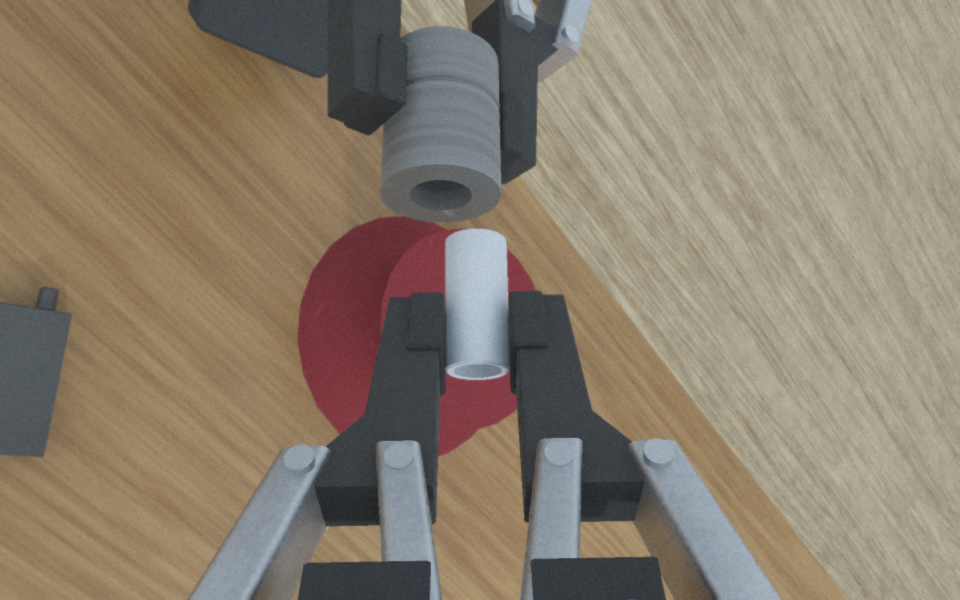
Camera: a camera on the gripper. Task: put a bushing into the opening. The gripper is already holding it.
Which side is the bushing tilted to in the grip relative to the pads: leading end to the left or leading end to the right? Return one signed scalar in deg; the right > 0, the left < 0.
0
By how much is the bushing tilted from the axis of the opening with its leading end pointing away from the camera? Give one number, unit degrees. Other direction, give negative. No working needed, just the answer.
+1
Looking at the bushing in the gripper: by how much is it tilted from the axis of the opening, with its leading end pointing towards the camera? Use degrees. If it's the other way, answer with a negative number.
-1
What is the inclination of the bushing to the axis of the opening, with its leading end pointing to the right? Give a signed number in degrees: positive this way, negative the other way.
0
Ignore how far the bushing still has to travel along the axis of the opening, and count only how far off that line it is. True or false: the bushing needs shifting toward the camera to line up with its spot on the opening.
True
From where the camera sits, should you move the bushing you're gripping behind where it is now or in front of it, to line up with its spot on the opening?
In front
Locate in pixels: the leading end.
[475, 242]
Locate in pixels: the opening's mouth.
[440, 195]
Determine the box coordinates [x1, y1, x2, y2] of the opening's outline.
[409, 179, 472, 210]
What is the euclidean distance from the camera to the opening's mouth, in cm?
15.1 cm
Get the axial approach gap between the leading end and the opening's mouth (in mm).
8 mm
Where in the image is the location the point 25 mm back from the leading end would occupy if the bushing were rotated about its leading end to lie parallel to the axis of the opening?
[476, 361]
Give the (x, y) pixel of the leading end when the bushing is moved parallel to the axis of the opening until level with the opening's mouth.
[475, 206]
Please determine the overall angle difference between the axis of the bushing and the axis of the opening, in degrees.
1°
